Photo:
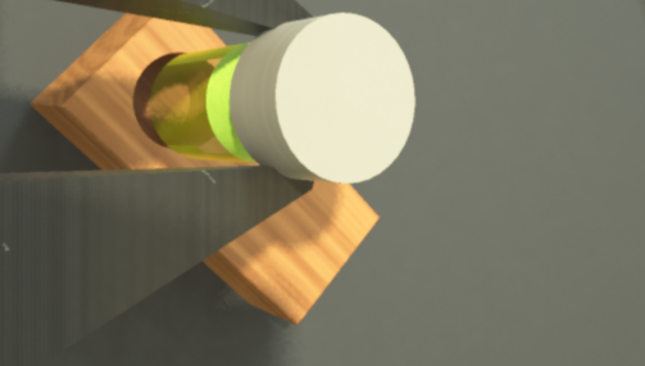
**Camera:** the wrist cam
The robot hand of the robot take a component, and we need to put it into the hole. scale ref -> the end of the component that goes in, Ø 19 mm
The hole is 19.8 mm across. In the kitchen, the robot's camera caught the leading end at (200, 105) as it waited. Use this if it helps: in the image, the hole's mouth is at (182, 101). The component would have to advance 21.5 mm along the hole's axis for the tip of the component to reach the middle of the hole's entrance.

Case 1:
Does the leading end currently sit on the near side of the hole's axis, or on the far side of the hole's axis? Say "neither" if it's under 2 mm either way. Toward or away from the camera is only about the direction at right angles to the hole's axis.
Near side
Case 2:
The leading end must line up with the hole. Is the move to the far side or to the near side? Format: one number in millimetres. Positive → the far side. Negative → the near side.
5.4
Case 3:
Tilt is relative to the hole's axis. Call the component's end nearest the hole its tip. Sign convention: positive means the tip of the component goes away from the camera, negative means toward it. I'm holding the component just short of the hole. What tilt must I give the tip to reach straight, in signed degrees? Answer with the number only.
2
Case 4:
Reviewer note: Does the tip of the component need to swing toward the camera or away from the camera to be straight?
The tip needs to swing 2° away from the camera.
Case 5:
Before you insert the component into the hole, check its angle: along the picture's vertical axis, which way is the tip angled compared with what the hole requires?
Down
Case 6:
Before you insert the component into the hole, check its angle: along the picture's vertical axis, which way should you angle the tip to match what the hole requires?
Up
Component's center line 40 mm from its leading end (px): (327, 99)
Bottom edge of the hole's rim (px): (180, 150)
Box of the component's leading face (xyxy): [153, 57, 243, 153]
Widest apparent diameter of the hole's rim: 98 px
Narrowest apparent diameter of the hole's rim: 94 px
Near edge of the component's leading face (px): (153, 103)
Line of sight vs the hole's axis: 22 degrees
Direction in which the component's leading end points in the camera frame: [-0.65, -0.02, 0.76]
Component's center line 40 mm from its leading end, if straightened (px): (317, 111)
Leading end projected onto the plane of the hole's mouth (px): (155, 103)
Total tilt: 3 degrees
